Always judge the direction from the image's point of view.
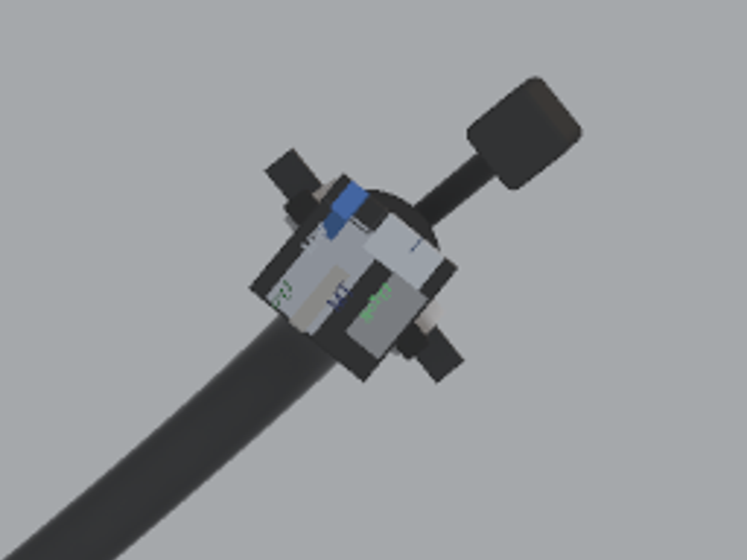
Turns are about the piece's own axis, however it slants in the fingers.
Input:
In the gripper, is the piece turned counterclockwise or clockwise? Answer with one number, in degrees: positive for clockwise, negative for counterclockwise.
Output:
-12
